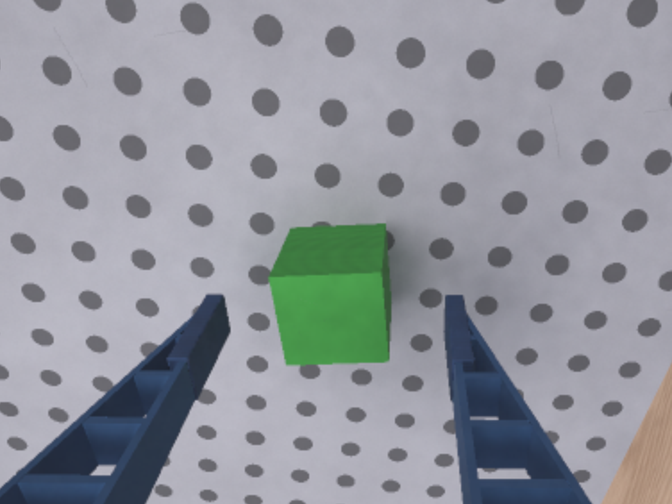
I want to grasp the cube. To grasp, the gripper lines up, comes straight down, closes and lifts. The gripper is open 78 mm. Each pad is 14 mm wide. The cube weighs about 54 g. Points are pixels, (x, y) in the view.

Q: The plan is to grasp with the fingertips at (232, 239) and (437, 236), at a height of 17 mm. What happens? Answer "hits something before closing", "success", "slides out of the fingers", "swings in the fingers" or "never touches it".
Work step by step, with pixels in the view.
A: Way in: clear.
The fingers overlap it by 23 mm from their tips.
Width at the pads: 38 mm
Once gripped, the pads press on it head-on.
Weight: about 54 g
Center of mass: (337, 292), 19 mm horizontally from the middle of where it's gripped
The pads can hold that.
Answer: success
